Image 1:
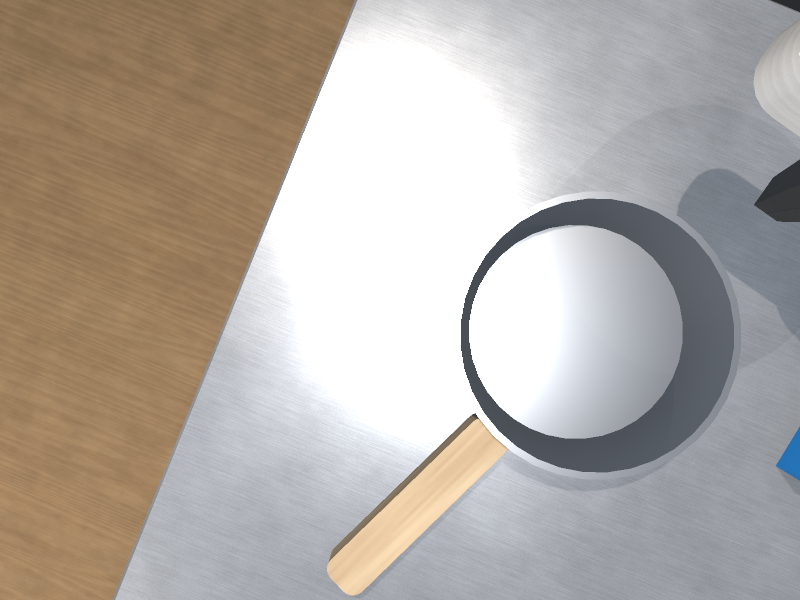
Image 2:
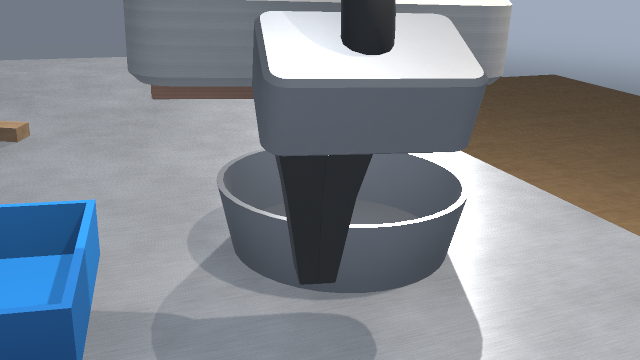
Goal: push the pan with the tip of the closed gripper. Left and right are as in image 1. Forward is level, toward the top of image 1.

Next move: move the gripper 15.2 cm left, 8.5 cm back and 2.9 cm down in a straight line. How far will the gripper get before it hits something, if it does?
About 3.1 cm
